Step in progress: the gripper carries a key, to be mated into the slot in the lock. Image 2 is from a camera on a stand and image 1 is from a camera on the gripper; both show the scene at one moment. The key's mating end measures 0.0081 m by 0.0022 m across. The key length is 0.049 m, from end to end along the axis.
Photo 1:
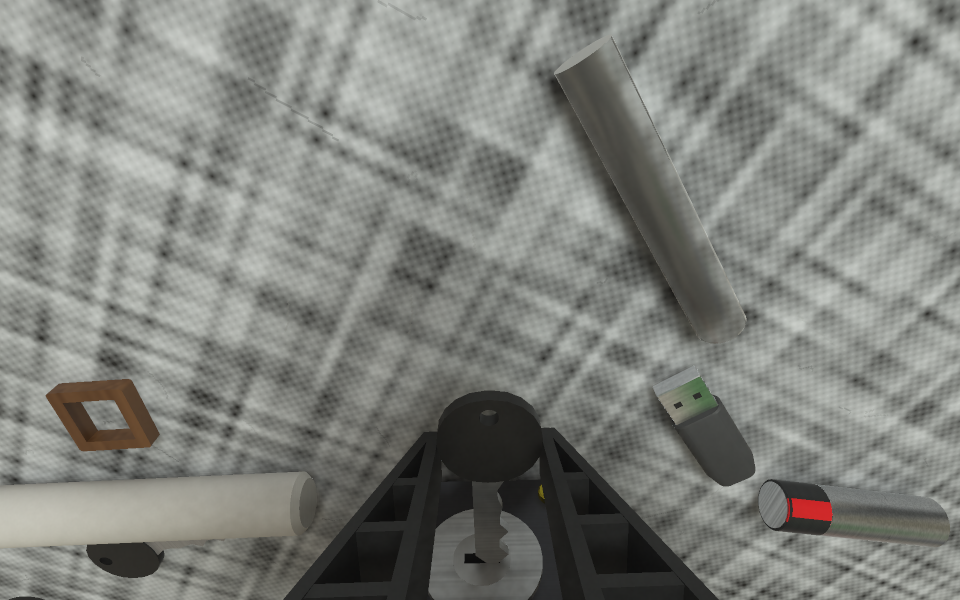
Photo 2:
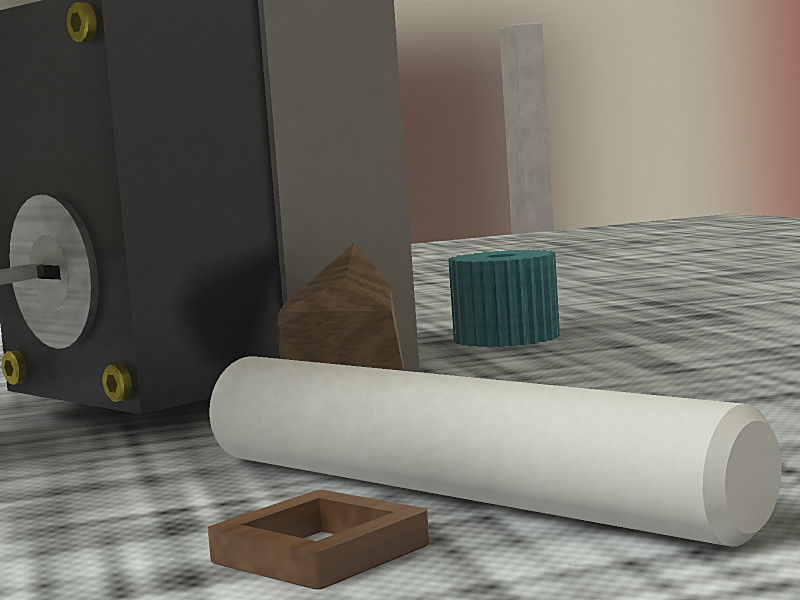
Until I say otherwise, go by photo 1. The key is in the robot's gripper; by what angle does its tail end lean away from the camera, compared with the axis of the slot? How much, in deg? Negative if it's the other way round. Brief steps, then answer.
If it were straight, the key would be seen about 34° from end-on
It's seen about 37° from end-on
Its tail end leans 37 - 34 = 3° away from the camera, so its tip points towards the camera
Answer: 3
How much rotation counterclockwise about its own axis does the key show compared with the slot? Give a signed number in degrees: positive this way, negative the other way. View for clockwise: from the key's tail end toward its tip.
1
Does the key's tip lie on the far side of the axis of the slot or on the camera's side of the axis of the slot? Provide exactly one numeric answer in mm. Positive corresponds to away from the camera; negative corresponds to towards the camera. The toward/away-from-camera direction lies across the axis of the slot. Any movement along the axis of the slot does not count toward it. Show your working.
Photo 1: tip at (492, 559), slot at (482, 558)
Photo 2: tip at (40, 269), slot at (48, 272)
Let g be the gap along the axis, d the offset away from photo 1's camera, and s the offset to the right in photo 1
s ≈ 2.6 mm
In photo 1 it looks -0.4 mm out along the axis: 0.57 g + 0.82 d - 0.01 s = -0.4
In photo 2 it looks 1.4 mm out along the axis: 0.87 g + 0.03 d + 0.49 s = 1.4
Solving: g = 0.2 mm, d = -0.6 mm
Answer: -0.6
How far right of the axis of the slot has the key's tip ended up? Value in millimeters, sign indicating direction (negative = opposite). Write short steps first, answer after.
Tip at (492, 559), slot at (482, 558)
Gap along the axis ≈ 0.2 mm
Pushed straight in, it lands at (492, 559)
Its miss has a component of 10.6 px right
Scale that way ≈ 4.13 px/mm
Offset = 10.6 / 4.13 = 2.6 mm
Answer: 2.6
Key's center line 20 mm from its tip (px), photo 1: (491, 499)
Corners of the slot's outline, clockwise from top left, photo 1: (464, 553), (499, 552), (499, 562), (464, 563)
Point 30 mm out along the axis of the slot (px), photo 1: (477, 469)
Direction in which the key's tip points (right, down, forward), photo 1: [0.02, 0.89, 0.45]
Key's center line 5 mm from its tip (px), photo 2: (16, 273)
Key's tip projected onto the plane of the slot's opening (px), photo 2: (41, 269)
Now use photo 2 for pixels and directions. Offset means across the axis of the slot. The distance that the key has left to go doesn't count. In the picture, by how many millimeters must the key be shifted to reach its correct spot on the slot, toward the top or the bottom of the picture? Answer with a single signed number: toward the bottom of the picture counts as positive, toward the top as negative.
+0.7 mm
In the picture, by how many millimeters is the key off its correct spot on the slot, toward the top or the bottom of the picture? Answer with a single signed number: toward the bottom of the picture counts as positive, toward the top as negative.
-0.7 mm
